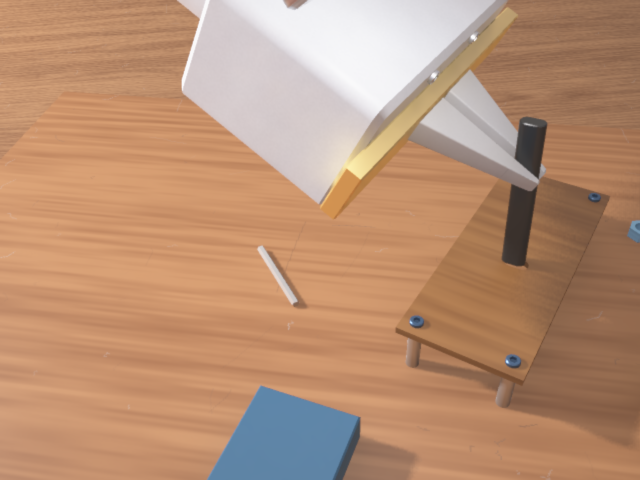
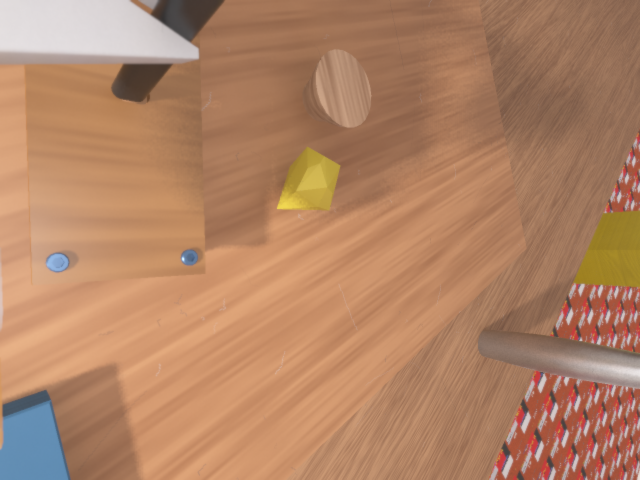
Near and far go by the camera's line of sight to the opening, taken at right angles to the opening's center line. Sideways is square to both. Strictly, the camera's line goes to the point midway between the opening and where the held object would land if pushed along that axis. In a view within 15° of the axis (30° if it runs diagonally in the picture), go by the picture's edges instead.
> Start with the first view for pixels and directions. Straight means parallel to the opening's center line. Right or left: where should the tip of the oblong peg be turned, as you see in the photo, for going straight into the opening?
left
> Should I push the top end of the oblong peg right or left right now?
Right
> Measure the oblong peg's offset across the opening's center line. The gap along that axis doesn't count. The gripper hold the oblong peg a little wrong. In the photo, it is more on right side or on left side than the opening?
Left side
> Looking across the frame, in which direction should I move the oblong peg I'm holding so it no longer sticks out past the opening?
To the right.
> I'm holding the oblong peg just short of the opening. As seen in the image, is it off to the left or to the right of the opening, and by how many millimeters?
To the left, 1.2 mm
